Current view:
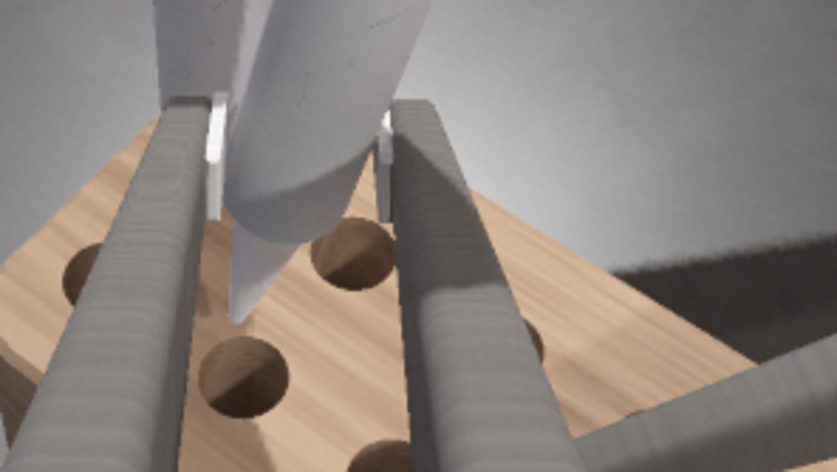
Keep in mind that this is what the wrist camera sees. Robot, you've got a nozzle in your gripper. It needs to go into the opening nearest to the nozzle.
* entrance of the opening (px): x=243, y=376
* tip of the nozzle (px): x=236, y=316
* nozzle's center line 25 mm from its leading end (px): x=281, y=192
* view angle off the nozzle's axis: 29.4 degrees
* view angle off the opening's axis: 30.0 degrees
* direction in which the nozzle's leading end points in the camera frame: [-0.20, 0.66, 0.72]
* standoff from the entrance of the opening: 6.8 mm
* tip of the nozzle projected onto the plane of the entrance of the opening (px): x=237, y=350

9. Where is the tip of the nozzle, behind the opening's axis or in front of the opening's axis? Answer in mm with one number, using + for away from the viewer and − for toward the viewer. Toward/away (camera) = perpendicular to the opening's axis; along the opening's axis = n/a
3.2

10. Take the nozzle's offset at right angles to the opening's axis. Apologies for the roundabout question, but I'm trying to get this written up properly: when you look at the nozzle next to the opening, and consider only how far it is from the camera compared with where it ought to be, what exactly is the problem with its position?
It's too far from the camera

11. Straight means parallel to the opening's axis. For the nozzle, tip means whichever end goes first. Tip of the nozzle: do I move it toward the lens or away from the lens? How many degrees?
Toward the lens, 4.1°

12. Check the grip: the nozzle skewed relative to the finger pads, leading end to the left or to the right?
left

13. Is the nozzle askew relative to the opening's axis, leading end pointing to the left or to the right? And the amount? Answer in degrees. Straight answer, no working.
10.6 degrees left
